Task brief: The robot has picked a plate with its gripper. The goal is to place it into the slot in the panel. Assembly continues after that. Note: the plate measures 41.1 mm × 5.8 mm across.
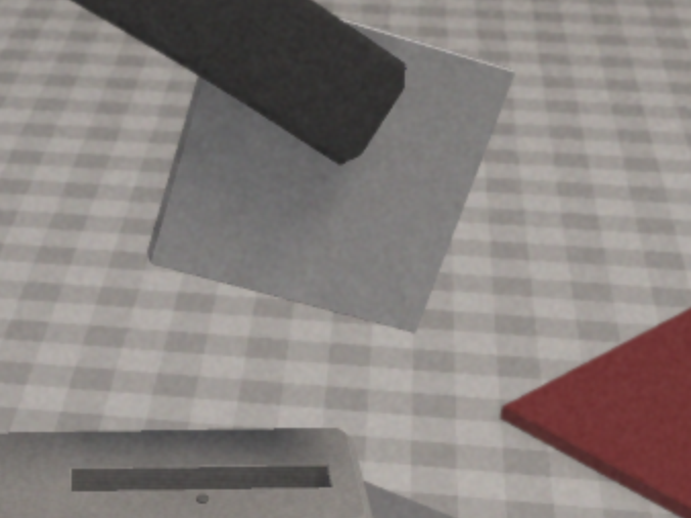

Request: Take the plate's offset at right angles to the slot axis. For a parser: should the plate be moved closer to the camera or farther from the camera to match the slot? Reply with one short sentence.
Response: It should be moved closer to the camera.

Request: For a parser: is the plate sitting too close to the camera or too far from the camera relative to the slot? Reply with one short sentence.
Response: It is too far from the camera.

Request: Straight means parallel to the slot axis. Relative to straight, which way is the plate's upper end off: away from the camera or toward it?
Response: Its upper end is off away from the camera.

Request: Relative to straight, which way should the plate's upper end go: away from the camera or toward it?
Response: Its upper end should go toward the camera.

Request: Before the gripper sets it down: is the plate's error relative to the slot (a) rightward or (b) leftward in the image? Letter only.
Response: a

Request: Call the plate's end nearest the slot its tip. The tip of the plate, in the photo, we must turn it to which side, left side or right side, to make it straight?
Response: right
